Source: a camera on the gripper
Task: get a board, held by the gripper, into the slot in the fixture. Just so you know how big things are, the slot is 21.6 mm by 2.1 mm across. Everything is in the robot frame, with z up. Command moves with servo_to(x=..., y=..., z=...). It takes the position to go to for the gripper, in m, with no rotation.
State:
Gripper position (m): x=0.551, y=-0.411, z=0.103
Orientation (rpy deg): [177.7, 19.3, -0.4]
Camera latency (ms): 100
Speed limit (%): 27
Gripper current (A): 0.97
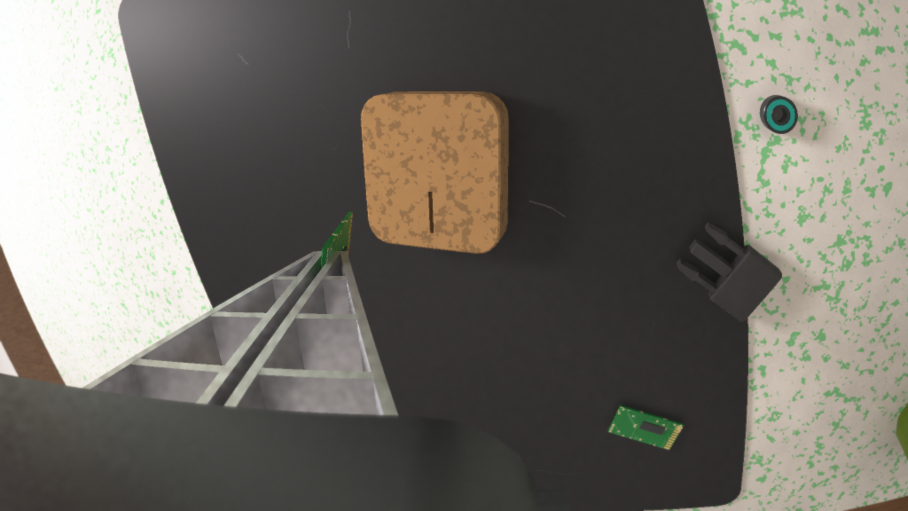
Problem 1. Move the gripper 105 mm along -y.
servo_to(x=0.551, y=-0.516, z=0.103)
